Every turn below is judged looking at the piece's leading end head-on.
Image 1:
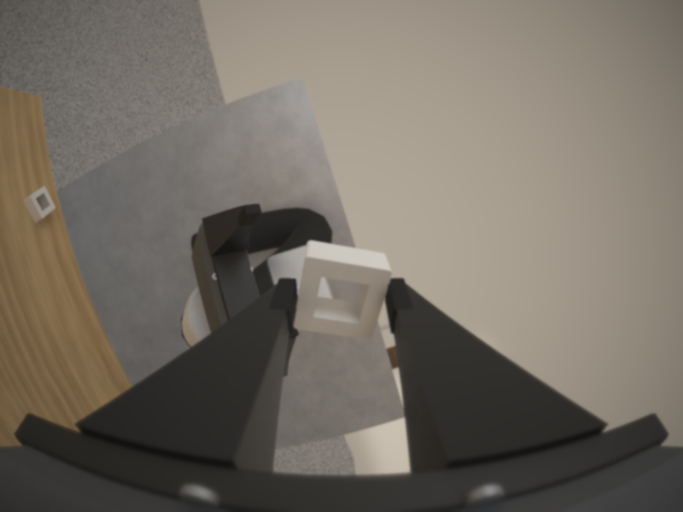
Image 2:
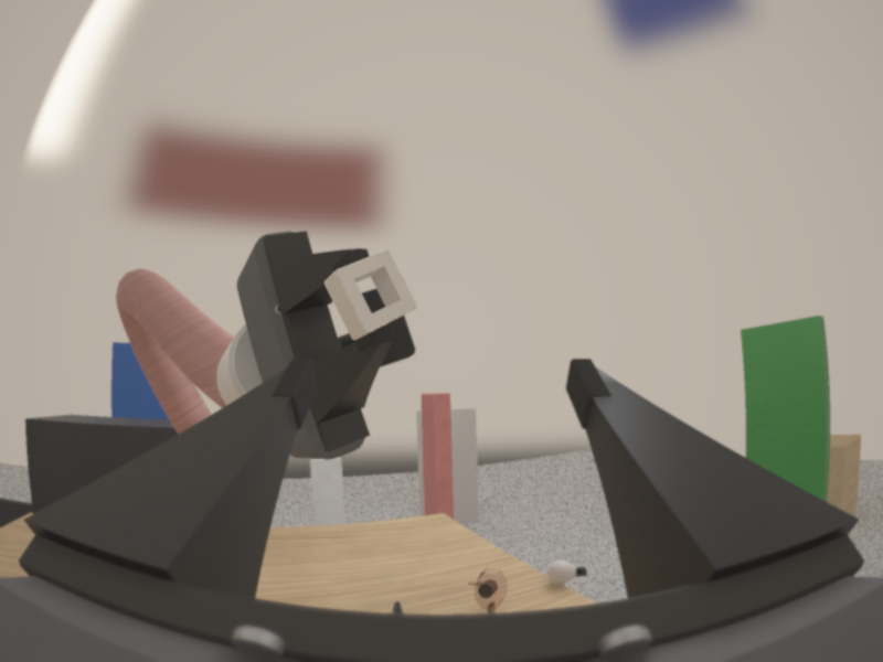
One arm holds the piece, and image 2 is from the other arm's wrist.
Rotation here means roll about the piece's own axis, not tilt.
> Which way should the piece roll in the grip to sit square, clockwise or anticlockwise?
Clockwise

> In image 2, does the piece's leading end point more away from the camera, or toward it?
Toward

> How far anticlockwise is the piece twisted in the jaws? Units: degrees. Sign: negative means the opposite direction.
+11

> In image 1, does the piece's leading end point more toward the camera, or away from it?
Away
